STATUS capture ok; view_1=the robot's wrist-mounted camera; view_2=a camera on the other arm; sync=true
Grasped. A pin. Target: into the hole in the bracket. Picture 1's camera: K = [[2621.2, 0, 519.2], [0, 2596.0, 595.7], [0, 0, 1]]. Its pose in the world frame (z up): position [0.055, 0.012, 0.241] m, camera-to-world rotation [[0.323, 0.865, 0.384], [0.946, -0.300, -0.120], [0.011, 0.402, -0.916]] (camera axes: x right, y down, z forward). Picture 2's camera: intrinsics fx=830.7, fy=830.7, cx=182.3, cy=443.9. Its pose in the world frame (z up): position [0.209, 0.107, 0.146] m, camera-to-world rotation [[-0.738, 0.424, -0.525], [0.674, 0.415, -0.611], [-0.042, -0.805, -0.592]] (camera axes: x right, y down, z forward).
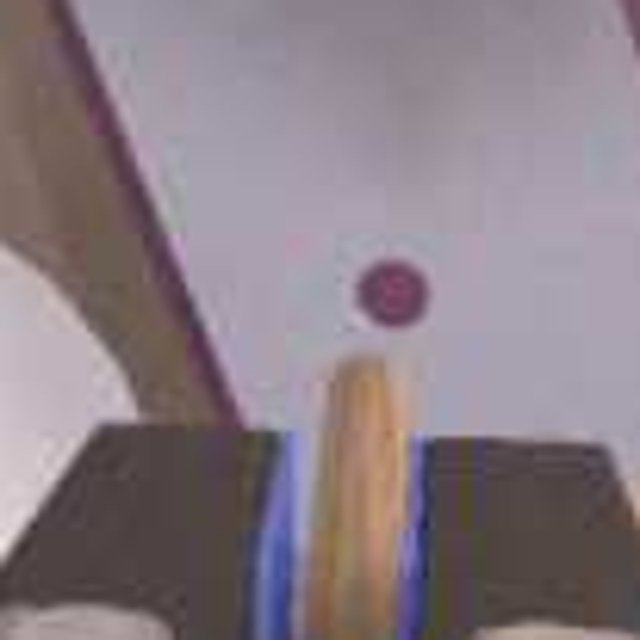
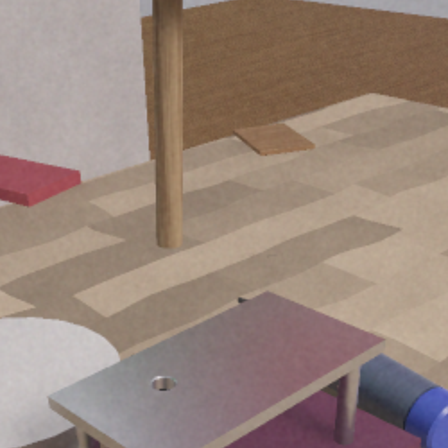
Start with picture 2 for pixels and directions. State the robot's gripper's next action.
Swing the pin's tail end 3 degrees left, pivoting on its leading end. Shift the pin 0.30 cm left and 0.16 cm towards the camera. Then slide it straight in.
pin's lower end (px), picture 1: x=368, y=391
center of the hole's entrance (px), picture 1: x=392, y=296
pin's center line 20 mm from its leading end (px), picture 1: x=359, y=489
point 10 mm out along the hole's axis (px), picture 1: x=387, y=336
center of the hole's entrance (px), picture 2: x=163, y=383
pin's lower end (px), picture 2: x=169, y=243
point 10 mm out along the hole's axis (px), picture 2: x=160, y=343
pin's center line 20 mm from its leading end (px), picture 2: x=168, y=142
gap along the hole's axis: 3.20 cm
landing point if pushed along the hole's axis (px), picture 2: x=176, y=378
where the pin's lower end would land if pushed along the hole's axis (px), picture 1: x=385, y=254
